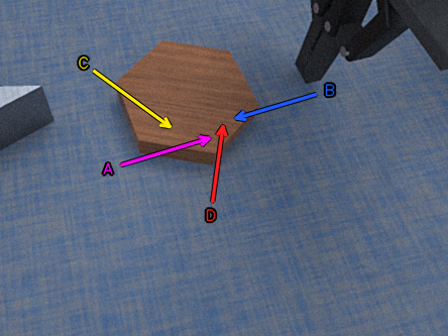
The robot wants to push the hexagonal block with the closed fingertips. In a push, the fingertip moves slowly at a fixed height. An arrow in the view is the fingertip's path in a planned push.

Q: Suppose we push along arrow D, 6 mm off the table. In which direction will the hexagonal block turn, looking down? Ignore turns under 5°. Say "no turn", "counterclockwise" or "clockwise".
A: counterclockwise
